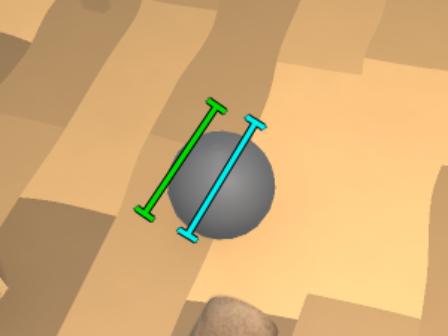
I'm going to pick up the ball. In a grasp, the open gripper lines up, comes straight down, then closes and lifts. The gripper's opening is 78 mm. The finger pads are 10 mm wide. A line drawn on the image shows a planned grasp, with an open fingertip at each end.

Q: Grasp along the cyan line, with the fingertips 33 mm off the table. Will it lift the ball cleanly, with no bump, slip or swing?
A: Yes.
